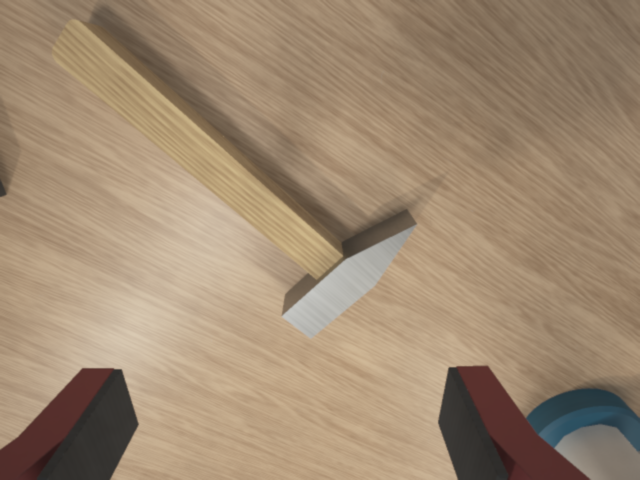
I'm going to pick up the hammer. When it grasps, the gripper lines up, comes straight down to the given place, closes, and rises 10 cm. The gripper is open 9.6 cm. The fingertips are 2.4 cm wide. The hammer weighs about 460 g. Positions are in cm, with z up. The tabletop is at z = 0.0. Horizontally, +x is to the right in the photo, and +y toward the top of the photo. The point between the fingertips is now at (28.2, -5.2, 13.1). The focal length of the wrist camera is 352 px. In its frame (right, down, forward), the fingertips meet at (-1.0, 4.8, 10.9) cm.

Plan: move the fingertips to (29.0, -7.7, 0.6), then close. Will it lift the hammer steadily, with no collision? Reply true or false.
true

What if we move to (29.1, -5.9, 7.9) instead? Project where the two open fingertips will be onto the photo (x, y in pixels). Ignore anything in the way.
(212, 315) and (425, 313)

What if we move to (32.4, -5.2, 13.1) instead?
(268, 396) and (578, 394)
